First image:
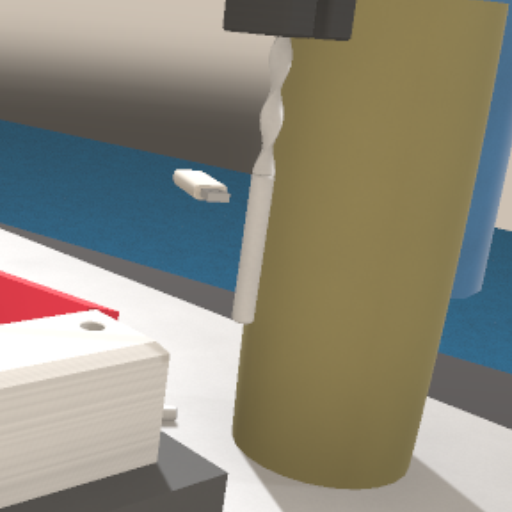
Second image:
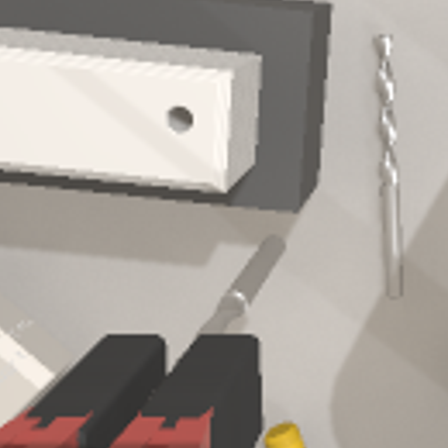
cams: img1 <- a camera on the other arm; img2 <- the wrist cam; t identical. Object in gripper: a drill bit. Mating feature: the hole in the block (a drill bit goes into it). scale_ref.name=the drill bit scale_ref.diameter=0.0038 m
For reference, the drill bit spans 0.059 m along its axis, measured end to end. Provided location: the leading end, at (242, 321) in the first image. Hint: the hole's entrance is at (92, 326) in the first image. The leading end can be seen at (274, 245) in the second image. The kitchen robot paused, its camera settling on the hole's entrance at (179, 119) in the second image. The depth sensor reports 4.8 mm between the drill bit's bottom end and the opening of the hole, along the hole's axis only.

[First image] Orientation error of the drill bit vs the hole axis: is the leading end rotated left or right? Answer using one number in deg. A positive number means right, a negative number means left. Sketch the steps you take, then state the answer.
Leading end at (242, 321)
30 mm back along its center line: (266, 152)
If it were straight, that would be at (266, 152)
The difference has a component of 0.0 px right
At about 6.02 px/mm, that's 0.0 / 6.02 = 0.0 mm
Its back end leans asin(0.0 / 30) = 0° that way
Answer: 0

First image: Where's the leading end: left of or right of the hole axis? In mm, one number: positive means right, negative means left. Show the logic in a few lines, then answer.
Leading end at (242, 321), hole at (92, 326)
Gap along the axis ≈ 4.8 mm
Pushed straight in, it lands at (238, 346)
Its miss has a component of 147.5 px right
Scale that way ≈ 5.62 px/mm
Offset = 147.5 / 5.62 = 26.2 mm
Answer: 26.2
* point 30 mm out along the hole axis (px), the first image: (108, 161)
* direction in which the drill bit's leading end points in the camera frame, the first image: [-0.10, 0.96, 0.28]
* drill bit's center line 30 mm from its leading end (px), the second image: (226, 315)
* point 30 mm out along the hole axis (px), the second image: (110, 162)
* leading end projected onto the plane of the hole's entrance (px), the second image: (280, 236)
